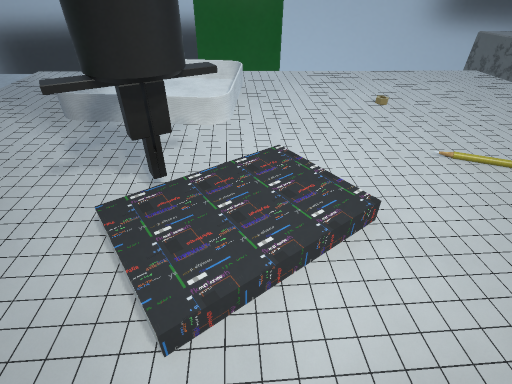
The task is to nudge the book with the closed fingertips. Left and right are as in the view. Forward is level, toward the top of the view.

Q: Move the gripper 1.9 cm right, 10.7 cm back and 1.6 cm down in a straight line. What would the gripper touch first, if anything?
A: The book
